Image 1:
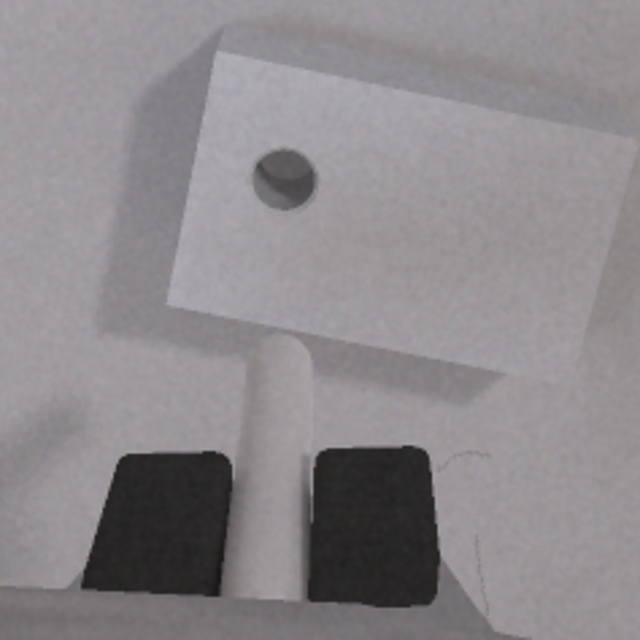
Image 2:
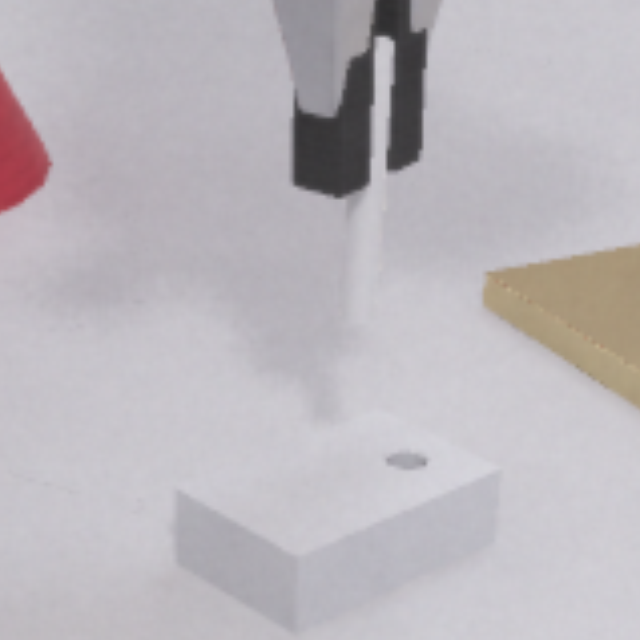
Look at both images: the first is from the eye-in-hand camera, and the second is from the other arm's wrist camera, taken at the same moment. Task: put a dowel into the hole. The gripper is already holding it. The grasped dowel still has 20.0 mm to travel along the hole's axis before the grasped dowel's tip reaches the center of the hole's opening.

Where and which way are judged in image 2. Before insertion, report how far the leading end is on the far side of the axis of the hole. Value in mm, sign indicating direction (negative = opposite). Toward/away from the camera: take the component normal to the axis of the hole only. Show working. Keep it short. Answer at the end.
Image 2: leading end at (357, 316), hole at (407, 458)
Image 1: leading end at (278, 364), hole at (283, 181)
Let g be the gap along the axis, d the offset away from image 2's camera, and s the offset to the right in image 2
s ≈ -8.0 mm
In image 2 it looks 19.8 mm out along the axis: 0.89 g + 0.46 d + 0.01 s = 19.8
In image 1 it looks 1.7 mm across the axis (right is positive): -0.76 d - 0.65 s = 1.7
Solving: g = 20.0 mm, d = 4.6 mm
Answer: 4.6
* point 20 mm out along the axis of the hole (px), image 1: (272, 259)
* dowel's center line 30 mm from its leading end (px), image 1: (267, 551)
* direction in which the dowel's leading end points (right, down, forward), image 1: [-0.02, -0.24, 0.97]
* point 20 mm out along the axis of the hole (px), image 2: (413, 332)
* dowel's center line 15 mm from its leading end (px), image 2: (363, 218)
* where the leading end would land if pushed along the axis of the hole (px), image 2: (353, 441)
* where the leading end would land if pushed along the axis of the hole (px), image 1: (288, 274)
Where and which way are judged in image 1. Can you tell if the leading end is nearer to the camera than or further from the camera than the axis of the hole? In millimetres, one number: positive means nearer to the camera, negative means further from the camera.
-9.1
